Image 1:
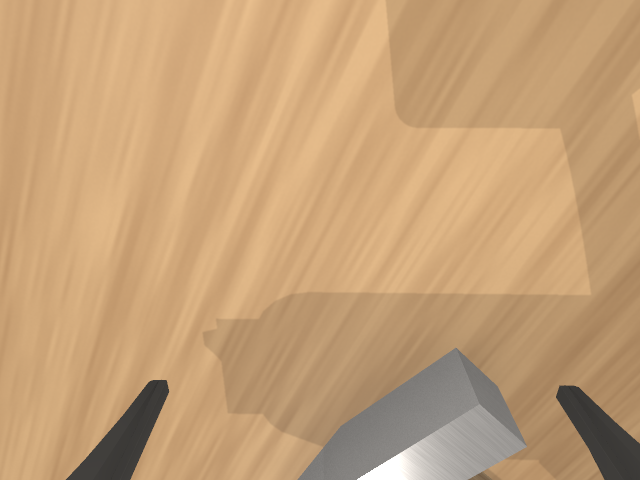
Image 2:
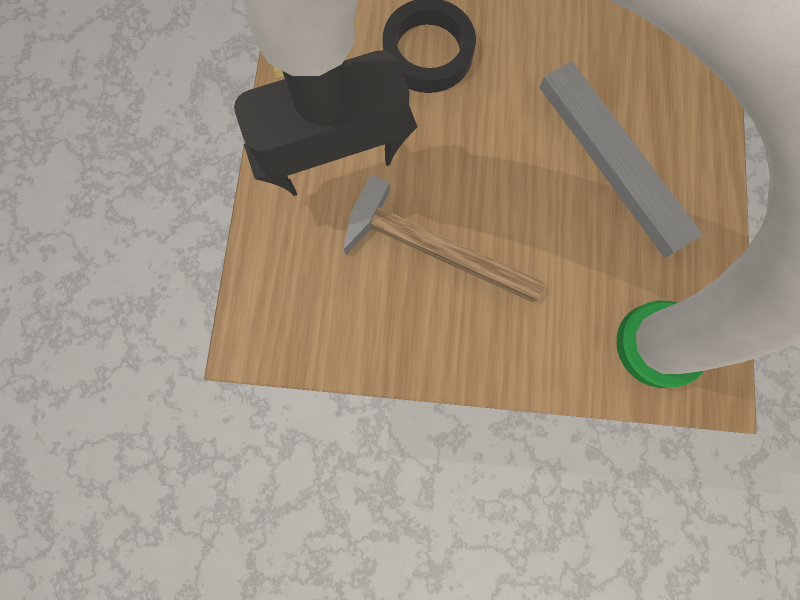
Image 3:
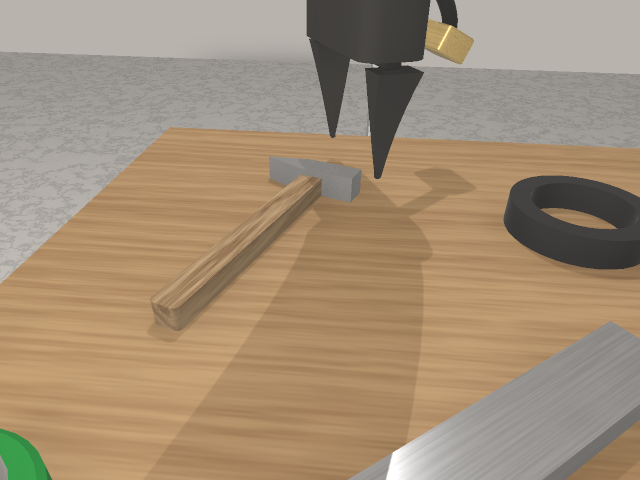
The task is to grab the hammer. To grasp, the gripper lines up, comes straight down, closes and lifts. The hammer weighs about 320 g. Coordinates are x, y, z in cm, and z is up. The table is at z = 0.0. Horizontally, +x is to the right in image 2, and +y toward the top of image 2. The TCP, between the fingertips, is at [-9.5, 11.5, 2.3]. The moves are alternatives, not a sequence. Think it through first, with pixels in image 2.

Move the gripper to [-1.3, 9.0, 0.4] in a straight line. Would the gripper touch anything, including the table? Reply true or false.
Path of the gripper's tip: [341, 179] to [417, 207]
Height above the table: 2.3 cm to 0.4 cm
After 6.3 cm, a finger hits the hammer at [351, 213].
Answer: true

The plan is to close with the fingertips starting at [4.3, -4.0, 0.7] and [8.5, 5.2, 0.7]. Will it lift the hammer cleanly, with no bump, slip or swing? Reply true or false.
Open fingertips: [471, 323] and [507, 239]
Their height above the table: 0.7 cm
Way in: clear.
The fingers overlap it by 1.0 cm from their tips.
Width at the pads: 1.9 cm
Once gripped, the pads press on it about 5° from head-on.
Weight: about 320 g
Center of mass: [377, 215], 13.9 cm horizontally from the middle of where it's gripped
That's more twist than the pads can resist.
Answer: false
